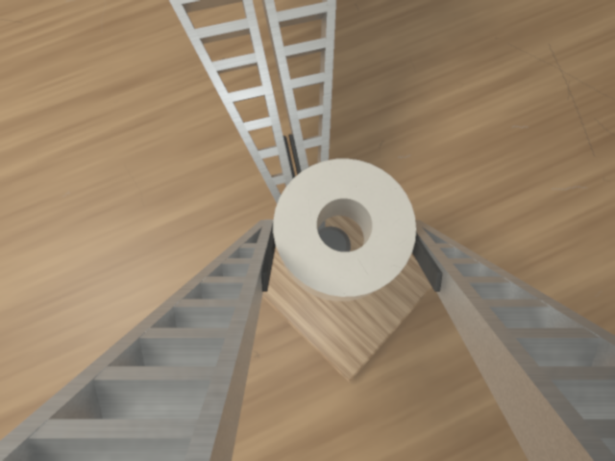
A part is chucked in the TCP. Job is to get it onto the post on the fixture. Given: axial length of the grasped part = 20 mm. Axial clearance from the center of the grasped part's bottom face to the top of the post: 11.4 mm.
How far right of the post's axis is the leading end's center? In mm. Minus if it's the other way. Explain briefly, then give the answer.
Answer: Leading end at (339, 238), post at (331, 244)
Gap along the axis ≈ 11.4 mm
Pushed straight on, it lands at (337, 245)
Its miss has a component of 6.1 px right
Scale that way ≈ 2.59 px/mm
Offset = 6.1 / 2.59 = 2.4 mm
So: 2.4

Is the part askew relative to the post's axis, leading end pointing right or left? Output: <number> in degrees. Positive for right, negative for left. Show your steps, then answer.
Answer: Leading end at (339, 238)
10 mm back along its center line: (341, 232)
If it were straight, that would be at (342, 232)
The difference has a component of 0.1 px left
At about 2.99 px/mm, that's 0.1 / 2.99 = 0.0 mm
Its top leans asin(0.0 / 10) = 0° that way
So: 0

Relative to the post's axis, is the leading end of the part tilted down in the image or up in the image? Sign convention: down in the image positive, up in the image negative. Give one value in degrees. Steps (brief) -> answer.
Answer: Leading end at (339, 238)
10 mm back along its center line: (341, 232)
If it were straight, that would be at (342, 232)
The difference has a component of 0.1 px up in the image
At about 2.9 px/mm, that's 0.1 / 2.9 = 0.0 mm
Its top leans asin(0.0 / 10) = 0° that way
So: 0
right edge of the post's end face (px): (346, 244)
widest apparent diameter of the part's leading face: 124 px
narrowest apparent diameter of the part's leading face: 119 px
